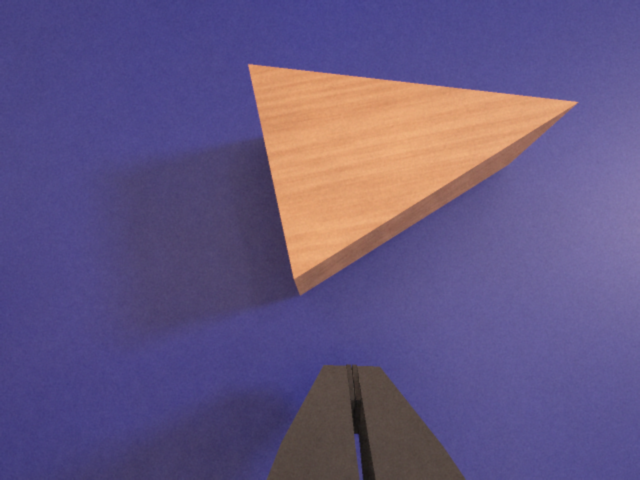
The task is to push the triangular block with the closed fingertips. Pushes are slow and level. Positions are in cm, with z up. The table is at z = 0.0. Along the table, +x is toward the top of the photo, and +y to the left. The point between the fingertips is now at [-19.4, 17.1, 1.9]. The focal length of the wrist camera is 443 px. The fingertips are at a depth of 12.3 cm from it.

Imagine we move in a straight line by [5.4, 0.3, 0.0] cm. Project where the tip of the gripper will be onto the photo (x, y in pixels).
[337, 195]

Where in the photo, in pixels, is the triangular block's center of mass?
[366, 174]

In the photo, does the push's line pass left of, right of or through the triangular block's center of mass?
Left of it

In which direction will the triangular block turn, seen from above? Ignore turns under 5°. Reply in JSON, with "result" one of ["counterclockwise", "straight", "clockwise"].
{"result": "clockwise"}
